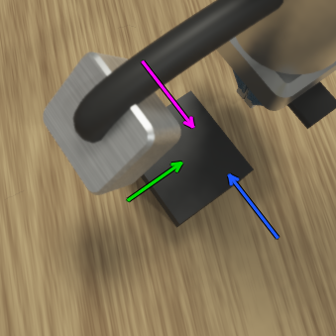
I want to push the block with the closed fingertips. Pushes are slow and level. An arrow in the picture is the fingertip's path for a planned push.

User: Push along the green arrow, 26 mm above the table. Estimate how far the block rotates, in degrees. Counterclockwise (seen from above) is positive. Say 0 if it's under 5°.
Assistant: 0

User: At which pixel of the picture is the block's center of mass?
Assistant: (183, 161)

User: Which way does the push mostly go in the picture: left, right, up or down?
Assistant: right

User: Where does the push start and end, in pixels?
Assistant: From (128, 199) to (180, 163)
